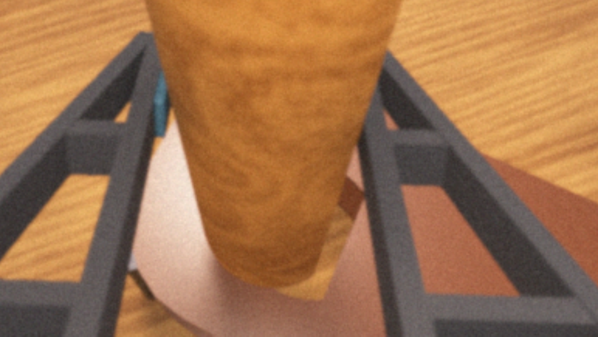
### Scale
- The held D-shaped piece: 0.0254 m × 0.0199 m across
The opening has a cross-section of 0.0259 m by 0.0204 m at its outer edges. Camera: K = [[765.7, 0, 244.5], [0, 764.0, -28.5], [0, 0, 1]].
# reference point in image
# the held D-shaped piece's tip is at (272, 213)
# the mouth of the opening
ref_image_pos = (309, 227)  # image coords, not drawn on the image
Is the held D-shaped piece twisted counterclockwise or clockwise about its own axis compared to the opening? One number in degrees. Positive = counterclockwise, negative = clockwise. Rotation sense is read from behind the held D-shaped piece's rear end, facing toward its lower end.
24
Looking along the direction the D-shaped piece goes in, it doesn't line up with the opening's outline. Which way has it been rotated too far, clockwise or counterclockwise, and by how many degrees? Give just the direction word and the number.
counterclockwise 24
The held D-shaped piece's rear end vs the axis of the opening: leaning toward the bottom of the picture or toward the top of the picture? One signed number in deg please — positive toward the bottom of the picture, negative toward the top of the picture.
0
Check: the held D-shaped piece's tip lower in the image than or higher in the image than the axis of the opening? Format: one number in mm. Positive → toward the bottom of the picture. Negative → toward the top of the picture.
0
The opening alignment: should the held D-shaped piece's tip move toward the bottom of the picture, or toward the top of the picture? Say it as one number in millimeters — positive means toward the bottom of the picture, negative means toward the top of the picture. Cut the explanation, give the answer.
0
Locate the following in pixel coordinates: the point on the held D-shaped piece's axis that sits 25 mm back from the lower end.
(275, 170)
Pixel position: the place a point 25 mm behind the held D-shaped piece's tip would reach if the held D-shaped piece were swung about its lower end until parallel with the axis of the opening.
(275, 170)
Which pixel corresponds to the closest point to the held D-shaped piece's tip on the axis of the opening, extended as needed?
(312, 211)
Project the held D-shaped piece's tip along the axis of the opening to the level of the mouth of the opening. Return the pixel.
(271, 229)
